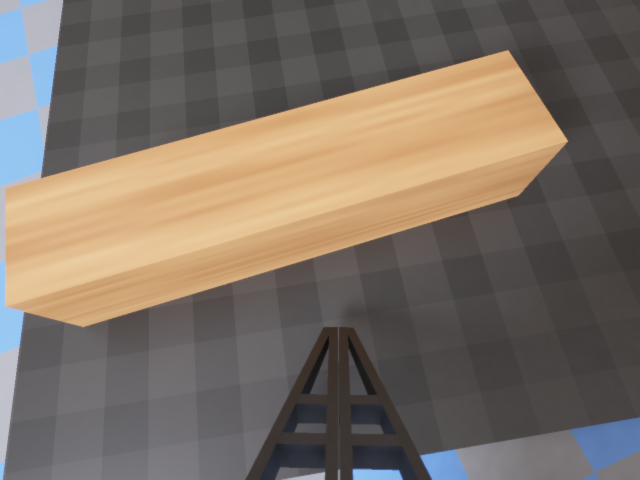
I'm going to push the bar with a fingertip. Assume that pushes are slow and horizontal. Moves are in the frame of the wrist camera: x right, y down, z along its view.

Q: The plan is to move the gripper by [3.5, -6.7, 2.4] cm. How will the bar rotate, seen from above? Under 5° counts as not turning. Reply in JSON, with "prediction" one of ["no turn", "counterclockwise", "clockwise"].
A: {"prediction": "counterclockwise"}
